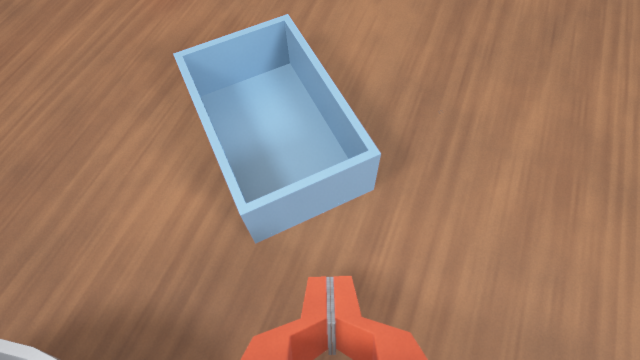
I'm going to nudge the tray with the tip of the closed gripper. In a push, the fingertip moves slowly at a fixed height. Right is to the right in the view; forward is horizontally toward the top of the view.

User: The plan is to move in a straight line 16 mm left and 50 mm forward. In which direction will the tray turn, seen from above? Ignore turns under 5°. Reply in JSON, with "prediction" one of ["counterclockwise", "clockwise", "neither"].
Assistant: {"prediction": "neither"}
